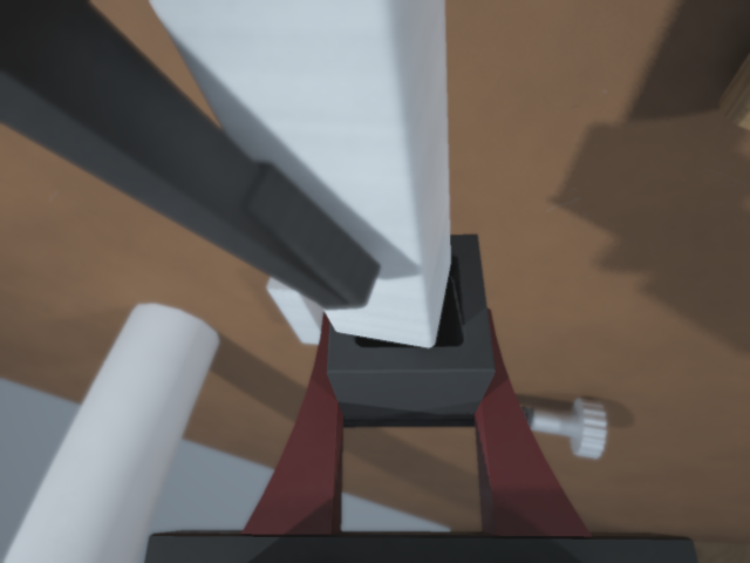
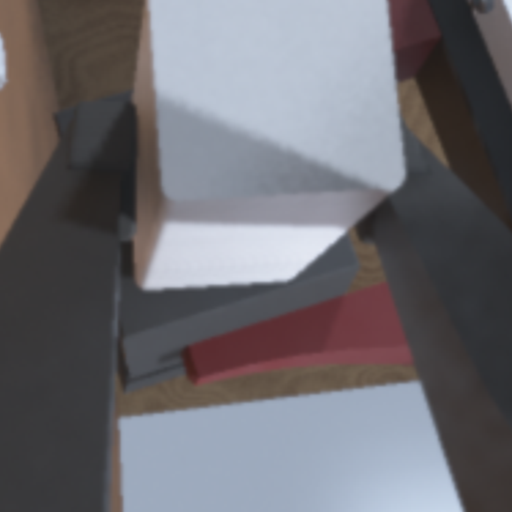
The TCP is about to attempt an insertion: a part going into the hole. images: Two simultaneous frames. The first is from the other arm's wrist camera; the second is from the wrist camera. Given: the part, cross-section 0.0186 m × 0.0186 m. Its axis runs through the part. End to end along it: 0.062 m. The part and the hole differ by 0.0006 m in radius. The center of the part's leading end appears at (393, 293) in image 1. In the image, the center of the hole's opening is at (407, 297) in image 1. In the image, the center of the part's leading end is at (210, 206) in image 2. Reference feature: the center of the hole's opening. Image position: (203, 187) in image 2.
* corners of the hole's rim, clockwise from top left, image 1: (357, 254), (456, 252), (465, 345), (354, 346)
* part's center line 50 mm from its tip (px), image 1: (332, 52)
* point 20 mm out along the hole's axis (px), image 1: (409, 233)
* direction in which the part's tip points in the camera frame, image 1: [0.15, 0.48, 0.87]
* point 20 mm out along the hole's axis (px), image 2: (206, 139)
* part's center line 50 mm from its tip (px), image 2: (257, 111)
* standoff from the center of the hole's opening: 1 mm
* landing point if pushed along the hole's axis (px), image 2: (209, 208)
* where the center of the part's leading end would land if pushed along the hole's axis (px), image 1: (393, 297)
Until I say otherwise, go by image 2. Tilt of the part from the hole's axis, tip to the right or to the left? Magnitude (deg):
left, 3 degrees
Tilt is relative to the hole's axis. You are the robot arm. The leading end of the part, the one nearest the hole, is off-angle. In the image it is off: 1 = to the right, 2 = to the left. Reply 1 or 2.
2
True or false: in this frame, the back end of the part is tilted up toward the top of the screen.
False
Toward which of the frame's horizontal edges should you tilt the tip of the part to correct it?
Toward the bottom edge
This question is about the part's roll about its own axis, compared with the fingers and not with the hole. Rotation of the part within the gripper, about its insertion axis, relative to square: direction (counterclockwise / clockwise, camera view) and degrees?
counterclockwise, 5°
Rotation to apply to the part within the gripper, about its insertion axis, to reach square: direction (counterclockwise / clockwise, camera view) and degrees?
clockwise, 5°
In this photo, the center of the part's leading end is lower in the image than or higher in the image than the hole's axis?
lower
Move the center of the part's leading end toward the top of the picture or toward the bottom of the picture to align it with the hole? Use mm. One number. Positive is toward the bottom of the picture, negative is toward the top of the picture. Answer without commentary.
-3
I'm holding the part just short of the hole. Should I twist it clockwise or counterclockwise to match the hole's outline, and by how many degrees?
Counterclockwise, 14 degrees.
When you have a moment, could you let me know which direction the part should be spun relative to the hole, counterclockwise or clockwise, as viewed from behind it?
Counterclockwise
